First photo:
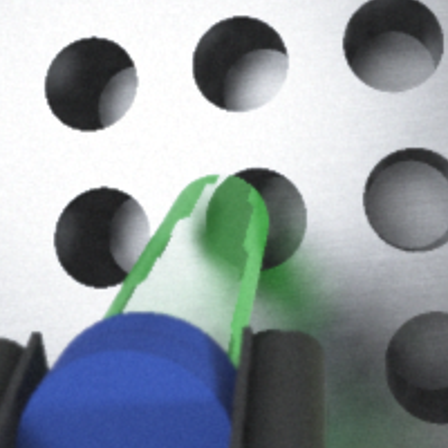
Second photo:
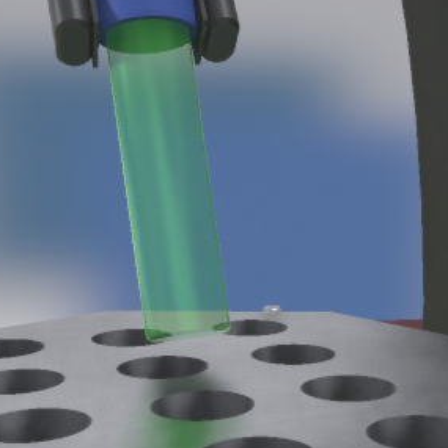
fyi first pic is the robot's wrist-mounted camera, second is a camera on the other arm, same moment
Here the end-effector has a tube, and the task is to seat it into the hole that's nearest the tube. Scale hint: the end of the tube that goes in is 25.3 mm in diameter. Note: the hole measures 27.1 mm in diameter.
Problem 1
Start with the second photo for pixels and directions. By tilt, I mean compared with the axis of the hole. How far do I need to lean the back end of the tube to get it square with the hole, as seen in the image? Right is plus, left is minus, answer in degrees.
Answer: 6°
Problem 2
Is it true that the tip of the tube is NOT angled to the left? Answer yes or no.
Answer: yes
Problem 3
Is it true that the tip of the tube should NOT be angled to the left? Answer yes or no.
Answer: no
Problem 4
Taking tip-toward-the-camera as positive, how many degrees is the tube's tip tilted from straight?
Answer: 17 degrees
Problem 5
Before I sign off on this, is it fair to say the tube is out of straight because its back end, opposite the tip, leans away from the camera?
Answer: Yes
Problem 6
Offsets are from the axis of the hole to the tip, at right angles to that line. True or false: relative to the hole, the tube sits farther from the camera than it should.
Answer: True
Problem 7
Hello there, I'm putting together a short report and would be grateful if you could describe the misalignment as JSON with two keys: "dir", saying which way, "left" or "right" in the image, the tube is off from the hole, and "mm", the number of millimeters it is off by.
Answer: {"dir": "right", "mm": 8.0}
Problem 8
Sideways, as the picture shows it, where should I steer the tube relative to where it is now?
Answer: Further left
